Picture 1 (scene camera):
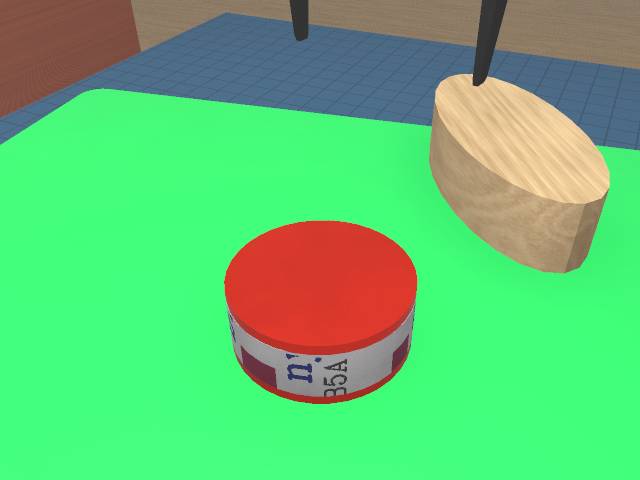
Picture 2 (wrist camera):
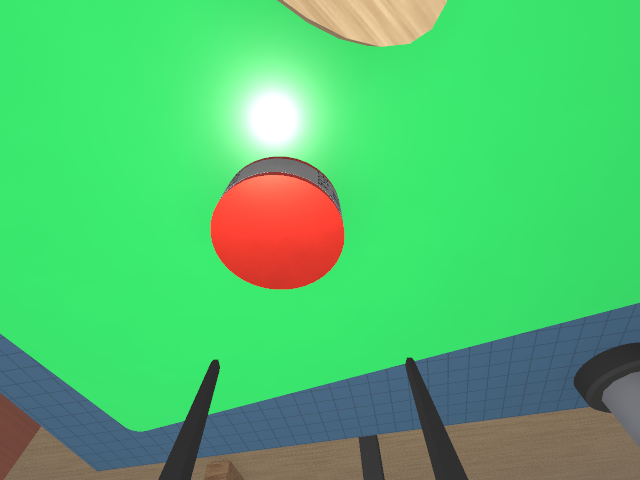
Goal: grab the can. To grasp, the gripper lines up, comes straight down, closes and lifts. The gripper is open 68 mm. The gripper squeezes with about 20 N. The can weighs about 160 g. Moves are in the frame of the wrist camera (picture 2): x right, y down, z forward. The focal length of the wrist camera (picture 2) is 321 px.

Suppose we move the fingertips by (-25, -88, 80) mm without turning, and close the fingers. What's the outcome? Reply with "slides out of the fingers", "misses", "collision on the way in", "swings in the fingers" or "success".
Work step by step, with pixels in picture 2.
Open fingertips: (219, 168) and (330, 169)
Their height above the table: 20 mm
Way in: clear.
The fingers overlap it by 15 mm from their tips.
They meet a corner or a slope.
That's too steep for friction to hold.
Answer: slides out of the fingers
